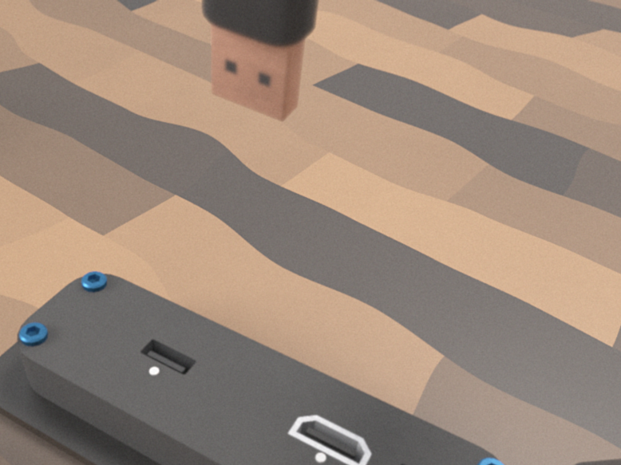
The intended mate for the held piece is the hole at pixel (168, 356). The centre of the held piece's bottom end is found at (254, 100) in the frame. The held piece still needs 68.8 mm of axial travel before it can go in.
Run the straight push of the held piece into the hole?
No. Swing the held piece's back end 7.2 degrees farther from the camera, pivoting on its lower end. Shift the held piece 15 mm left and 10 mm farther from the camera. Then push it straight in.

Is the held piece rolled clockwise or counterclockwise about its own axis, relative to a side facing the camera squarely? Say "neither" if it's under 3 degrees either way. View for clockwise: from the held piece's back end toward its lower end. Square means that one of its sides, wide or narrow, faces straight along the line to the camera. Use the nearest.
clockwise

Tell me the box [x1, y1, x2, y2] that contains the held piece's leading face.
[210, 79, 298, 123]

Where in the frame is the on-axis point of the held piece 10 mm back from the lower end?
(257, 36)

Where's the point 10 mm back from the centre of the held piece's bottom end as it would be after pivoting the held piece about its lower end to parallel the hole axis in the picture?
(258, 31)

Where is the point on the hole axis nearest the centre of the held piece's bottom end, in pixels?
(150, 66)

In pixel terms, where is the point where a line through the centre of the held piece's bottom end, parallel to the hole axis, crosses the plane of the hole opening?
(237, 391)
